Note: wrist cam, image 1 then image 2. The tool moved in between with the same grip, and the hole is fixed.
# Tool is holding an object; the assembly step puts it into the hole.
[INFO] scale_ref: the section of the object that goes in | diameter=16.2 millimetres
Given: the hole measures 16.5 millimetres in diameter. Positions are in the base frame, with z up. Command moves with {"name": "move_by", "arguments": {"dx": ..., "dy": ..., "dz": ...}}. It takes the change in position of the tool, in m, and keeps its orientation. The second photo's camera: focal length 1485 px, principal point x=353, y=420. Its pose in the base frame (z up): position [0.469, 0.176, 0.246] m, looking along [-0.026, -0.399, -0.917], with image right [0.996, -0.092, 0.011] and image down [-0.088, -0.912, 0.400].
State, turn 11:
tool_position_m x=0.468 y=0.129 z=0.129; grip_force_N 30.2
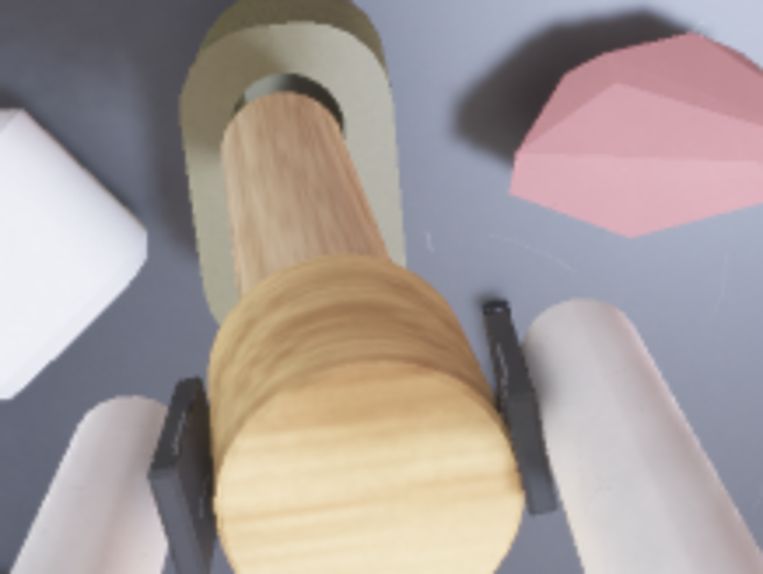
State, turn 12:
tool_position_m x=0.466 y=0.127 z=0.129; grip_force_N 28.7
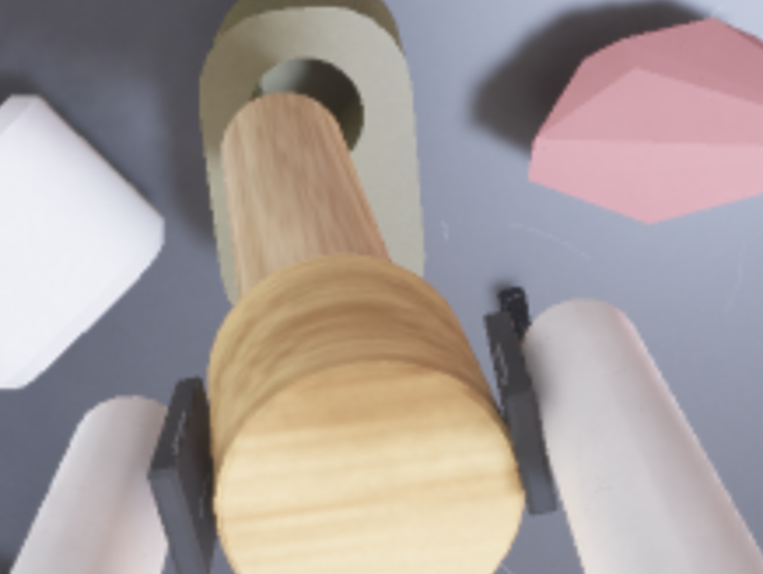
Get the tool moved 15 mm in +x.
{"name": "move_by", "arguments": {"dx": 0.015, "dy": 0.000, "dz": 0.000}}
